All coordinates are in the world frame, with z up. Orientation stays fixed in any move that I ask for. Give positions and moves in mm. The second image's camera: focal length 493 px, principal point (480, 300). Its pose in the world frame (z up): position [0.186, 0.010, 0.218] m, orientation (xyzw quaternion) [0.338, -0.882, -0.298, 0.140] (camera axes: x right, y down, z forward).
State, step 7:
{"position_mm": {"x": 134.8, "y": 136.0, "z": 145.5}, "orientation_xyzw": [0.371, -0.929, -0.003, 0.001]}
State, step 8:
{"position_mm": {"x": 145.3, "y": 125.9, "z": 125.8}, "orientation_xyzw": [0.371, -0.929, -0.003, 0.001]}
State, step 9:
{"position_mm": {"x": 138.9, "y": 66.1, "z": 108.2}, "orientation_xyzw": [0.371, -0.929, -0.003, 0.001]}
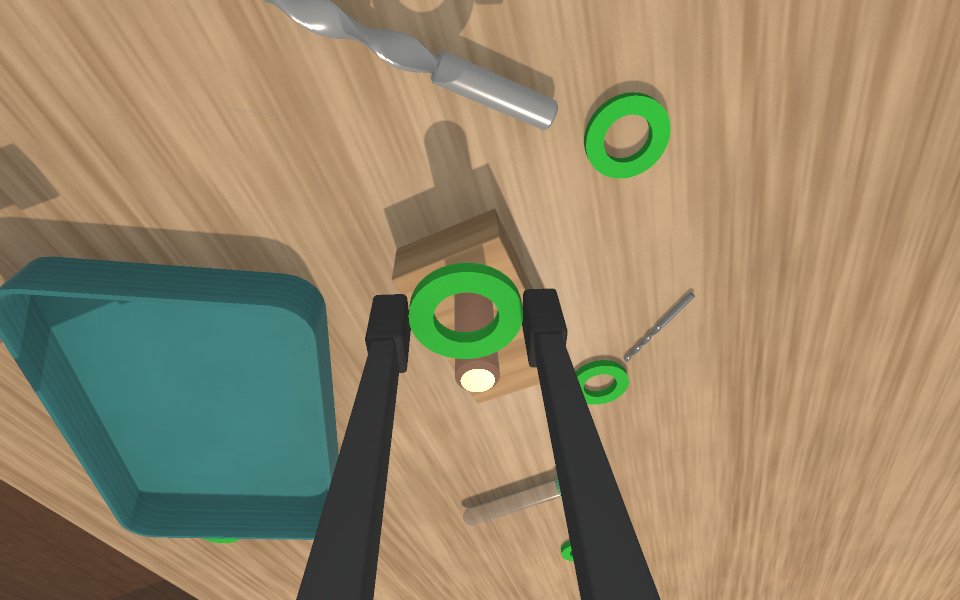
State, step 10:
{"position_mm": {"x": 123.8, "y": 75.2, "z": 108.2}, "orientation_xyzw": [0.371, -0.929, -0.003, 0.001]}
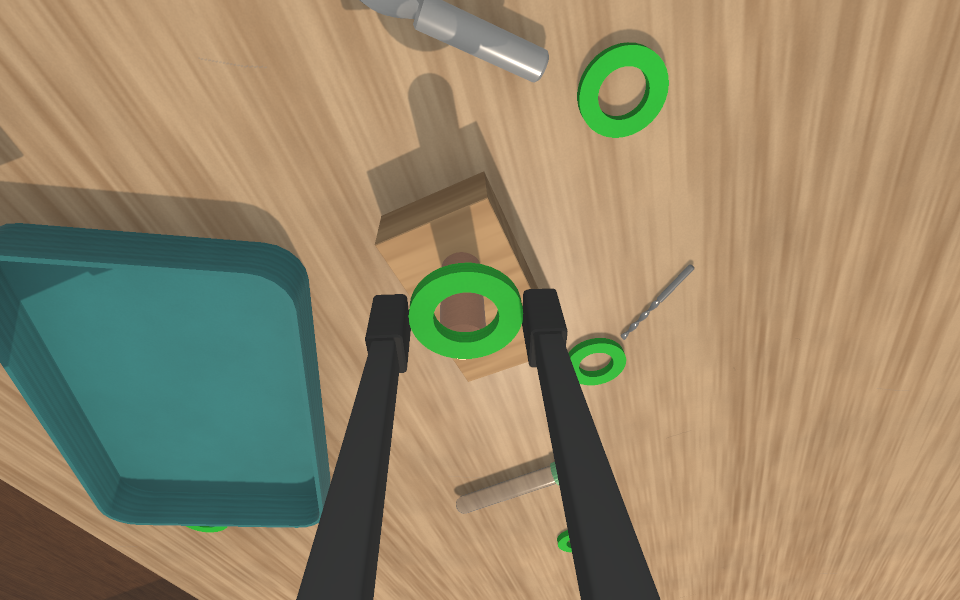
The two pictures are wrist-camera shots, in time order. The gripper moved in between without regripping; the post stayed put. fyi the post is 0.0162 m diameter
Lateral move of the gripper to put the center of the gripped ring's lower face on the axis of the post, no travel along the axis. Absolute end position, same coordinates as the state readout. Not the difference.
{"x": 109.2, "y": 92.5, "z": 108.2}
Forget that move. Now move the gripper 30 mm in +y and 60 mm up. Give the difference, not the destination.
{"x": 0.0, "y": 30.0, "z": 60.0}
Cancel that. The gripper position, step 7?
{"x": 134.8, "y": 136.0, "z": 145.5}
